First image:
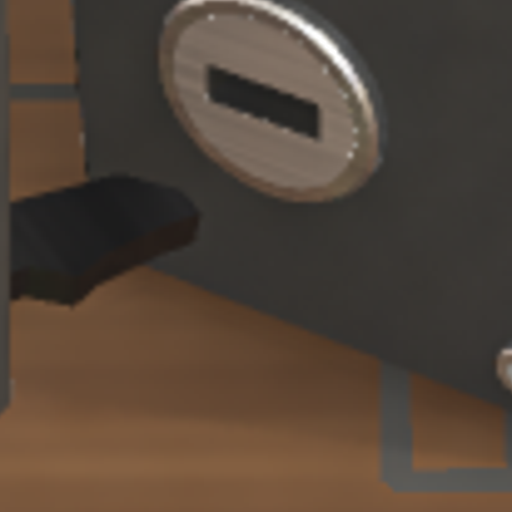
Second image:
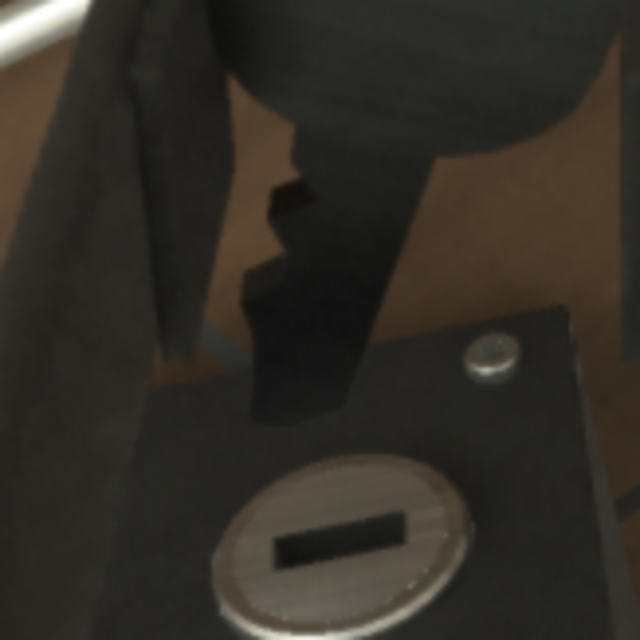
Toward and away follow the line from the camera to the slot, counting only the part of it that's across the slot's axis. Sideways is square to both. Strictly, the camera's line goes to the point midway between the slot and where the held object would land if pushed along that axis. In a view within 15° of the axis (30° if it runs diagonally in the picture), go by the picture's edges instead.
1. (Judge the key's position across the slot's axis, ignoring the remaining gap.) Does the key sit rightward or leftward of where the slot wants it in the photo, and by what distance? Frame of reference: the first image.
Rightward, 1 mm

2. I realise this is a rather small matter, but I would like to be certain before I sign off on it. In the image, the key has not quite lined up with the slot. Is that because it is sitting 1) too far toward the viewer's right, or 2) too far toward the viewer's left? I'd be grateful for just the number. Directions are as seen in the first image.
1

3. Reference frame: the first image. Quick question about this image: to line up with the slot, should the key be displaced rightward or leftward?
It should be displaced leftward.

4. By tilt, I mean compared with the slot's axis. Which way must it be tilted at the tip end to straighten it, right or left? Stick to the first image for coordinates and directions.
left

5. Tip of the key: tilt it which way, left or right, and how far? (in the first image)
29° to the left

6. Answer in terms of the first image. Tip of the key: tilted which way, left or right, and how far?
29° to the right

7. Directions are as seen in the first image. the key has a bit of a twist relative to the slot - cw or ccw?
cw

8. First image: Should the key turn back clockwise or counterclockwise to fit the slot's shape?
counterclockwise
